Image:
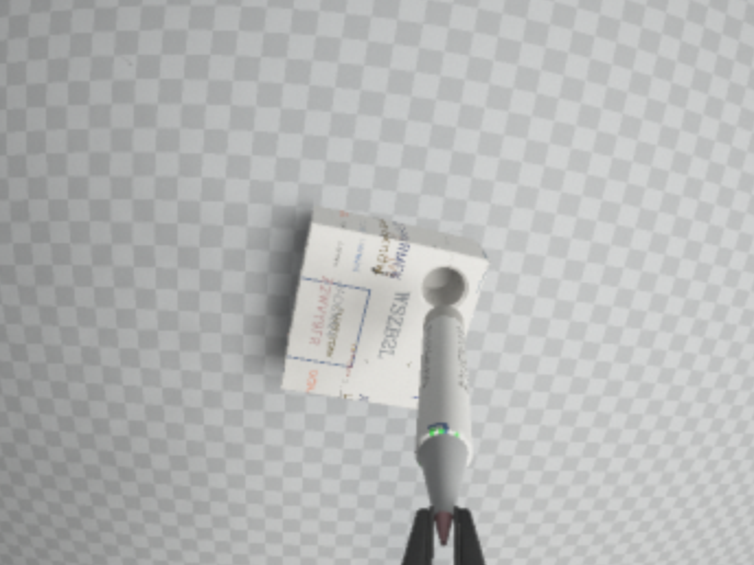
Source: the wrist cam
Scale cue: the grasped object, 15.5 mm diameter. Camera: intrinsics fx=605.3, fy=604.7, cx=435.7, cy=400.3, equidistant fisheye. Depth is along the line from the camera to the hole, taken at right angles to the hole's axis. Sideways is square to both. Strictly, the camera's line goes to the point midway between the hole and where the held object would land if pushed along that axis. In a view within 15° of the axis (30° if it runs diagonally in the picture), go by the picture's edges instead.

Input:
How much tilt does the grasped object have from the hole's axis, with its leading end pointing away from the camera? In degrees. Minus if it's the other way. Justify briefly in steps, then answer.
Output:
Leading end at [443, 322]
50 mm back along its center line: [443, 388]
If it were straight, that would be at [469, 388]
The difference has a component of 8.7 px toward the camera
At about 2.66 px/mm, that's 8.7 / 2.66 = 3.3 mm
Its rear end leans asin(3.3 / 50) = 4° that way, so its leading end points away from the camera
Answer: 4
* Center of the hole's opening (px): [443, 289]
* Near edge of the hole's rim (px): [435, 270]
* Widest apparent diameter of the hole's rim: 44 px
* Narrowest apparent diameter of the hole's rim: 40 px
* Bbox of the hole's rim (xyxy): [421, 268, 465, 309]
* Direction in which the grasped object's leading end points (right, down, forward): [0.01, -0.53, 0.85]
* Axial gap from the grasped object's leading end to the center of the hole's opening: 35.8 mm
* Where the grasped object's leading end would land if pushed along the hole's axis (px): [430, 288]
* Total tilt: 9 degrees
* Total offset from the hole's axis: 5.9 mm
